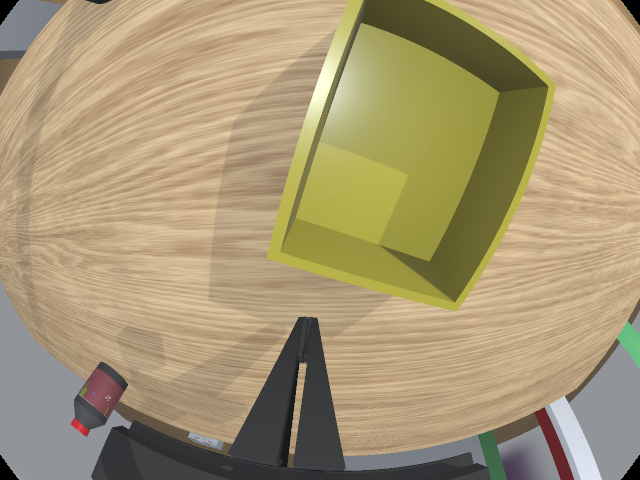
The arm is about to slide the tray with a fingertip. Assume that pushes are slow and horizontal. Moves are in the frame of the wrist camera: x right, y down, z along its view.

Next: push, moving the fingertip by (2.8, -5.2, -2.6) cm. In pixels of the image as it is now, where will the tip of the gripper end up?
(372, 219)

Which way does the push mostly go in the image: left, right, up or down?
up

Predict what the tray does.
It slides along with almost no turn.
